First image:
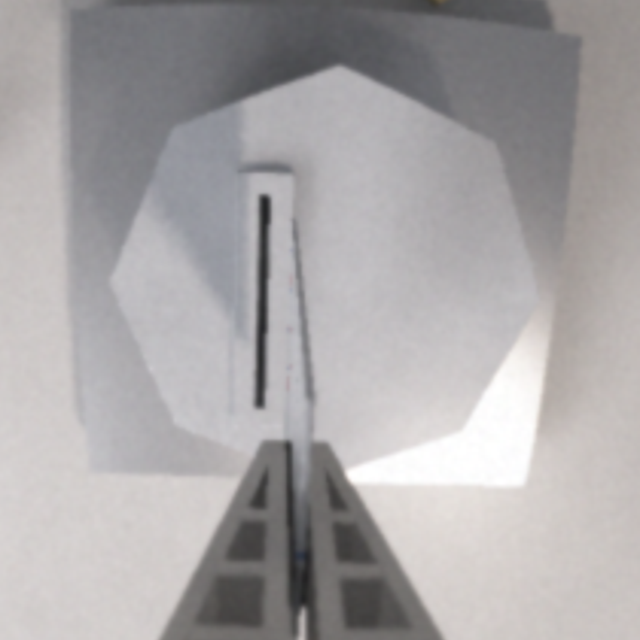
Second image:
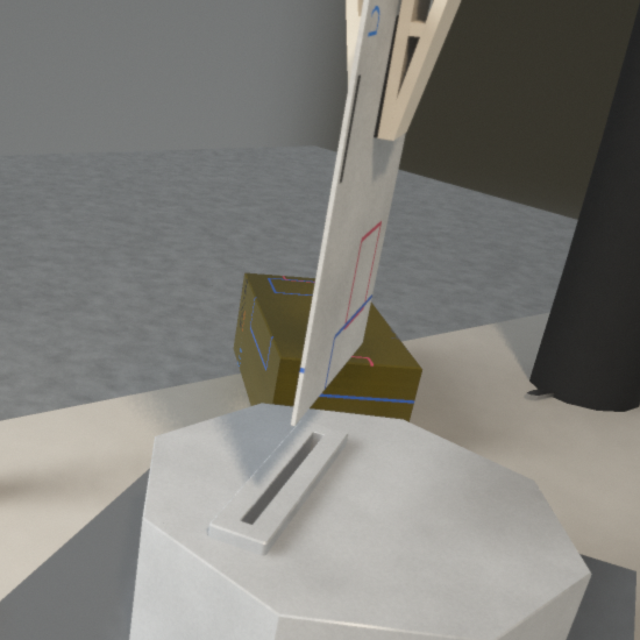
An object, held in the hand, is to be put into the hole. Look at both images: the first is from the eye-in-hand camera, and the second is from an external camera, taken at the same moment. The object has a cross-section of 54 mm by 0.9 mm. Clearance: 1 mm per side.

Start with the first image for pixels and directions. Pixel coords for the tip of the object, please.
(288, 341)

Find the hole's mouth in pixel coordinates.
(262, 305)

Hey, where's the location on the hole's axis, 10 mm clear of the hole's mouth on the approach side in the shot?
(261, 316)

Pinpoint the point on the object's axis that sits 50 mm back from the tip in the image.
(292, 457)

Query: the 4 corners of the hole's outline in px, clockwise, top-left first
(259, 194), (271, 195), (265, 408), (254, 407)

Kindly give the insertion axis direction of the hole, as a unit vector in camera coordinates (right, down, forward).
[0.01, -0.42, 0.91]

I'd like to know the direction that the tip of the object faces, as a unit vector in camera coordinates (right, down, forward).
[0.01, -0.46, 0.89]

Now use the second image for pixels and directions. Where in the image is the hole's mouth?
(286, 473)

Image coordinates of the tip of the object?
(329, 380)

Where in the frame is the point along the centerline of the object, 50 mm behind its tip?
(370, 166)

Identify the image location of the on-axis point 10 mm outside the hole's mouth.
(292, 438)

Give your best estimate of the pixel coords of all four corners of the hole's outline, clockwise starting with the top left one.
(314, 431), (324, 434), (252, 524), (240, 520)

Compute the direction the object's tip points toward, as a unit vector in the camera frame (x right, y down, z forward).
[-0.06, 0.86, 0.50]

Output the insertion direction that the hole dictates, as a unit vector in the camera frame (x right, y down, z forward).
[-0.08, 0.88, 0.46]

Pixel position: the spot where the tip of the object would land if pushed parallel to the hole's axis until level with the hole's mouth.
(309, 481)

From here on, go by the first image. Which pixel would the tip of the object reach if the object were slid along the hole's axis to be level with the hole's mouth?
(287, 307)

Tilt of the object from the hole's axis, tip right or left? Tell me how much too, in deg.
0°

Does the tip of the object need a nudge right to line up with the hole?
no

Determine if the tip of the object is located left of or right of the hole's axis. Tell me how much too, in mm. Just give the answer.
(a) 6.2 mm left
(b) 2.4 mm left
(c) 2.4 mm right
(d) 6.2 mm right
d

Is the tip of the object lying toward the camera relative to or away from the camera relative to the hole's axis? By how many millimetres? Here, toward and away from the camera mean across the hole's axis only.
away, 0.3 mm

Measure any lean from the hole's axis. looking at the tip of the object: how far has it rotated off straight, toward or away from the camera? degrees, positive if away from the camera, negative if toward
-3°

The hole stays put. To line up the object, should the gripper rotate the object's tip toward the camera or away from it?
Rotate the tip 3° away from the camera.

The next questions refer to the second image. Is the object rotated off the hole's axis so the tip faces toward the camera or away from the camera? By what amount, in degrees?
away, 3°

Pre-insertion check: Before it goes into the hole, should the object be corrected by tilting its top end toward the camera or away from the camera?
Its top end should be tilted 3° away from the camera.
